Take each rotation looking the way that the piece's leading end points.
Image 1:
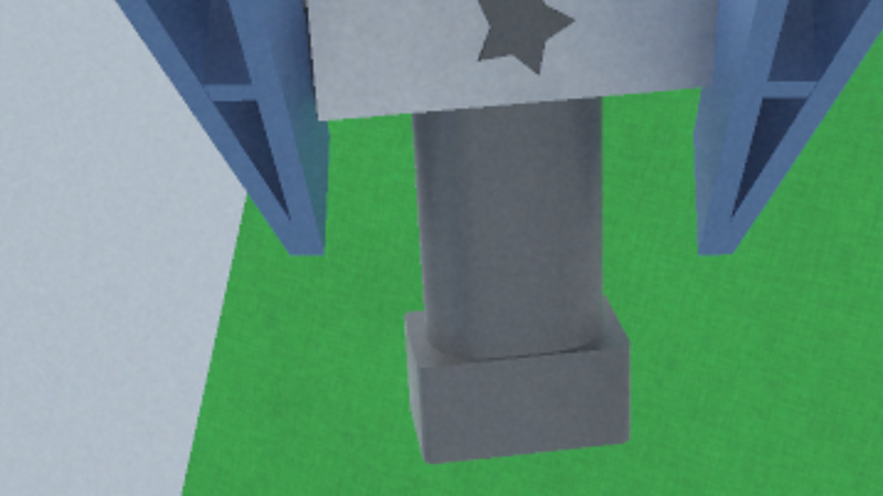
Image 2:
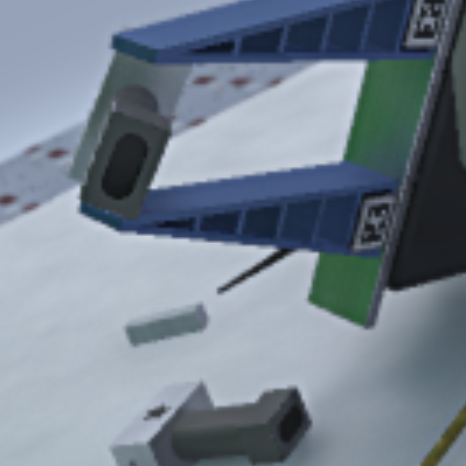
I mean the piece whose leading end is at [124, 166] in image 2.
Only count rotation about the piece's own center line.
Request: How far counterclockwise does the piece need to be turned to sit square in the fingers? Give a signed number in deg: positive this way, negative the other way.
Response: -9.8
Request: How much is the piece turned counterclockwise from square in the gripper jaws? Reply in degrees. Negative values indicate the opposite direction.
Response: 9.8
